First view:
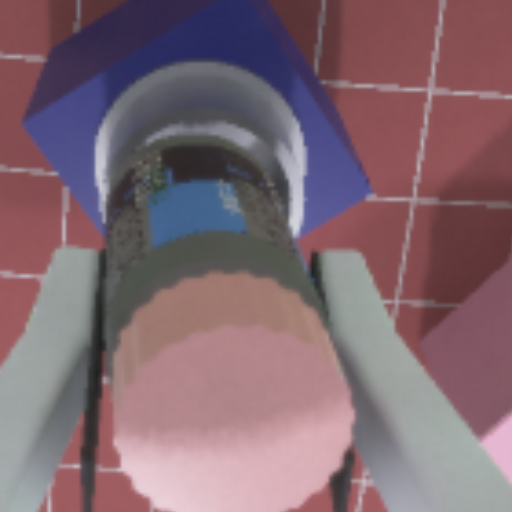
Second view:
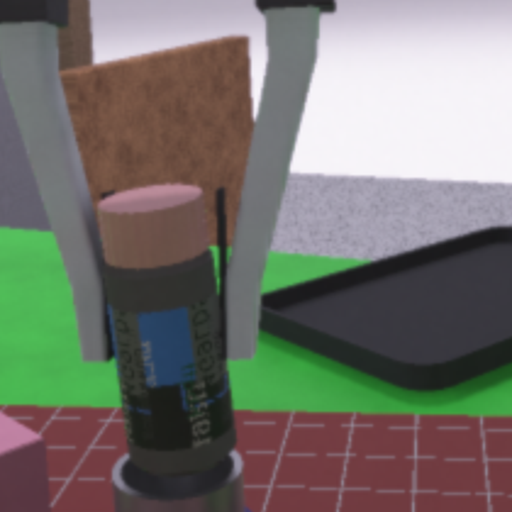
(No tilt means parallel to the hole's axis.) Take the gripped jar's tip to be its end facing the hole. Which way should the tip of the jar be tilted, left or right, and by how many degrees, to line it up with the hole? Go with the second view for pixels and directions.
Left, 3 degrees
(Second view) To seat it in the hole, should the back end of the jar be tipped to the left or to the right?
right
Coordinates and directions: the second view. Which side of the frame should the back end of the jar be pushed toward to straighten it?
Right
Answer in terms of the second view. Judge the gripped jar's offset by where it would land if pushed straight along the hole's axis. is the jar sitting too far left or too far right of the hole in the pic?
too far right
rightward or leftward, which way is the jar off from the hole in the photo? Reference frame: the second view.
rightward
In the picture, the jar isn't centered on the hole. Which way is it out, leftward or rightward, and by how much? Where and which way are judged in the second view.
Rightward, 1.7 mm
